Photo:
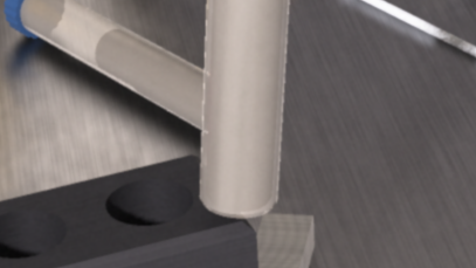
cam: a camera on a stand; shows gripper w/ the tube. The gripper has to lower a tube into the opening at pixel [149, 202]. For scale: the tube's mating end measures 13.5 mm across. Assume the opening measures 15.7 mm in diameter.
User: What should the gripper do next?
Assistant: Tilt the tube's back end 6° left and 5° closer to the camera, pivoting on its leading end. Shift the tube 15.5 mm left and 5.6 mm farther from the camera. Then slide it straight in.
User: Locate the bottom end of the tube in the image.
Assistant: [238, 202]
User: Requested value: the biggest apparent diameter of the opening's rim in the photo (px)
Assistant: 88
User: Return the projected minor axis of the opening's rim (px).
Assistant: 46
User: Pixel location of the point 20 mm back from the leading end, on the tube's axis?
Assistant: [243, 95]
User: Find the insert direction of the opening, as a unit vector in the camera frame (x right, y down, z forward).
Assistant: [0.06, 0.81, 0.58]
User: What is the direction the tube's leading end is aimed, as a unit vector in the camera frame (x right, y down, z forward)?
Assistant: [-0.04, 0.87, 0.50]
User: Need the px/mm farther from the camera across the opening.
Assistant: 3.0
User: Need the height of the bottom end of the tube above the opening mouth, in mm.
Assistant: 1.9
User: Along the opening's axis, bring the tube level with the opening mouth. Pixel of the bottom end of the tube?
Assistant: [238, 212]
